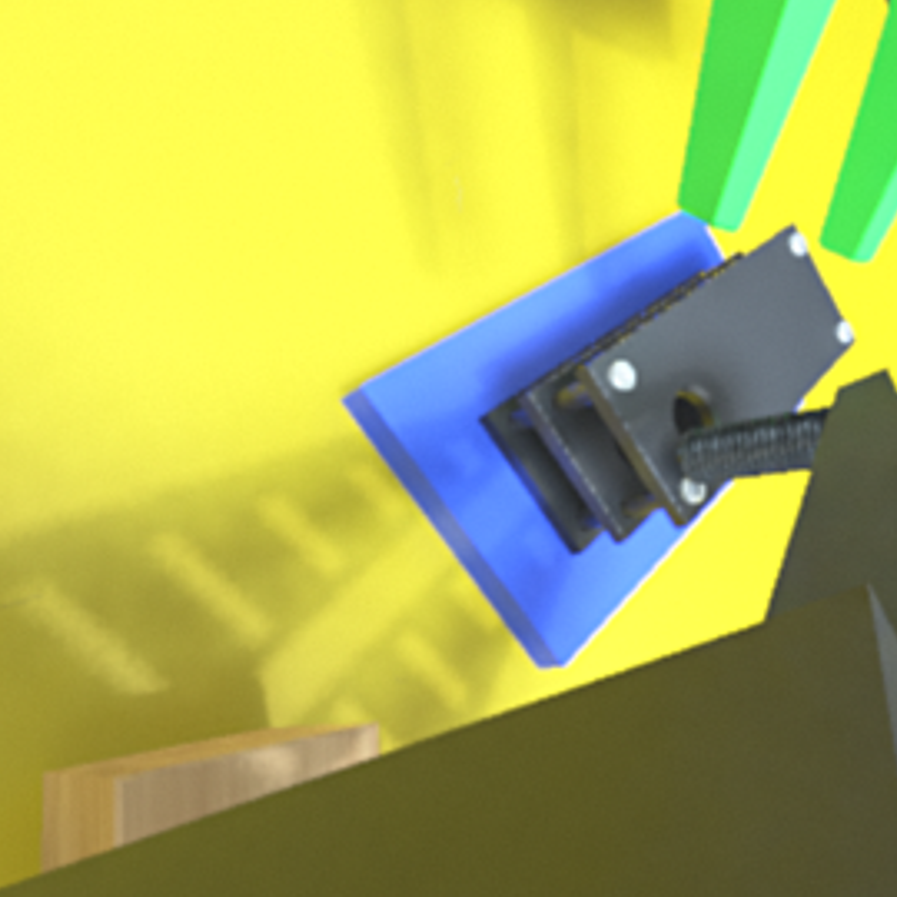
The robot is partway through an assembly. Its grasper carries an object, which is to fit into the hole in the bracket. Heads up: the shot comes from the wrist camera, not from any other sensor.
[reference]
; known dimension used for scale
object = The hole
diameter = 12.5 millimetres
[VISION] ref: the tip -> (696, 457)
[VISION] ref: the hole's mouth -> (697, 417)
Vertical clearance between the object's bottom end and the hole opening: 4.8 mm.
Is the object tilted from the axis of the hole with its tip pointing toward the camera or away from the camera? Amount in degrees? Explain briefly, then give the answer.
Tip at (696, 457)
20 mm back along its center line: (777, 444)
If it were straight, that would be at (769, 433)
The difference has a component of 4.6 px away from the camera
At about 3.23 px/mm, that's 4.6 / 3.23 = 1.4 mm
Its tail end leans asin(1.4 / 20) = 4° that way, so its tip points toward the camera
Final answer: Toward, 4°
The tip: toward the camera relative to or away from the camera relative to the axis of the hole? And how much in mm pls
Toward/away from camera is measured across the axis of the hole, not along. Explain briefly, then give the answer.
Tip at (696, 457), hole at (697, 417)
Gap along the axis ≈ 4.8 mm
Pushed straight in, it lands at (680, 462)
Its miss has a component of 30.5 px toward the camera
Scale that way ≈ 3.26 px/mm
Offset = 30.5 / 3.26 = 9.4 mm
Final answer: Toward, 9.4 mm
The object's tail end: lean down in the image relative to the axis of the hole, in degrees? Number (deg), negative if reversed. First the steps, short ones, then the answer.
Tip at (696, 457)
20 mm back along its center line: (777, 444)
If it were straight, that would be at (769, 433)
The difference has a component of 13.7 px down in the image
At about 5.26 px/mm, that's 13.7 / 5.26 = 2.6 mm
Its tail end leans asin(2.6 / 20) = 7° that way, so its tip points up in the image
Final answer: +7
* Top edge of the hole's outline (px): (687, 390)
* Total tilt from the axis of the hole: 9°
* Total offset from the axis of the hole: 12.2 mm
